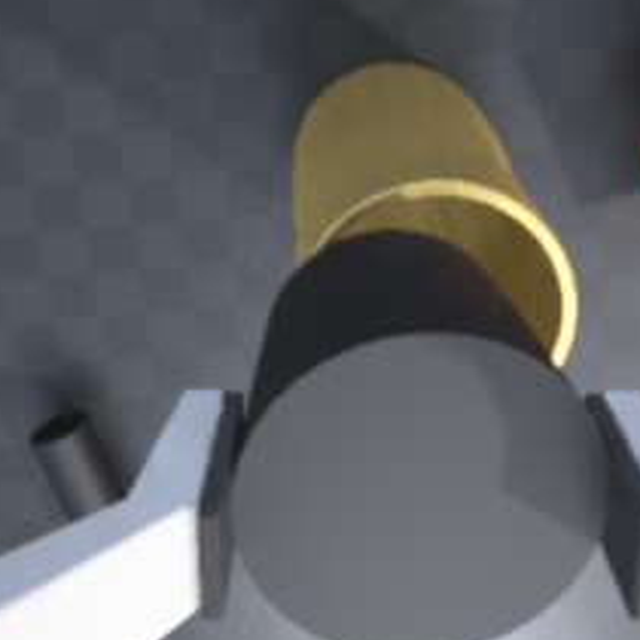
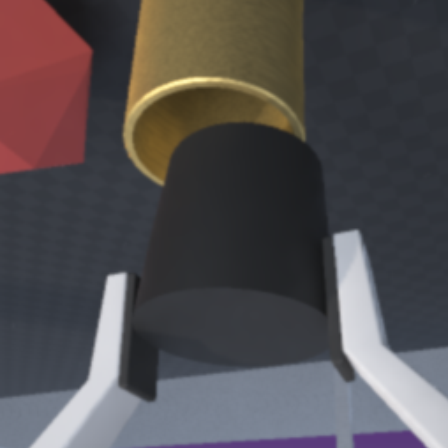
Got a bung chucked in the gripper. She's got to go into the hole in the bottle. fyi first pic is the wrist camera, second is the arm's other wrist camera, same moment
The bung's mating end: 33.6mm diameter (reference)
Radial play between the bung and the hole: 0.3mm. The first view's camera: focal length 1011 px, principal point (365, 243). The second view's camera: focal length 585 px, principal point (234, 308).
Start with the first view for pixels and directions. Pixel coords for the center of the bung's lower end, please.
(388, 344)

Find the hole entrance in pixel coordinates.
(436, 318)

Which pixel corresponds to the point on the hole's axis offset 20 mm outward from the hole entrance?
(456, 388)

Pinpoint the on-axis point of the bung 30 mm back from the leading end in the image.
(418, 482)

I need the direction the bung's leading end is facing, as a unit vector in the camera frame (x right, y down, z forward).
[-0.08, -0.35, 0.93]

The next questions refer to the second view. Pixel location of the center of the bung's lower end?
(245, 176)

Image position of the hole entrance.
(214, 148)

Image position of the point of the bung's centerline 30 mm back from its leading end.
(235, 313)

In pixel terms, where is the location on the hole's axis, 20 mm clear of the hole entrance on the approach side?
(209, 230)

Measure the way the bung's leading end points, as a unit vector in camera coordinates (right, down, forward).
[0.07, -0.91, 0.41]

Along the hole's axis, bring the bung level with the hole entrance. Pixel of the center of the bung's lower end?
(246, 141)

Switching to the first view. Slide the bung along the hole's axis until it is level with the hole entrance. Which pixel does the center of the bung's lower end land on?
(383, 317)

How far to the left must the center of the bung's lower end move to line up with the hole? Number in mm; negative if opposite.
-7

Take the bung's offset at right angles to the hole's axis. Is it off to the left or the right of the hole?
left

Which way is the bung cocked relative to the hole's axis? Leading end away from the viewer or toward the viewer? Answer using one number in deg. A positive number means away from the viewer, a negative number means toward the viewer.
-1

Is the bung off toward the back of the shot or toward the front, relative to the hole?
Toward the front
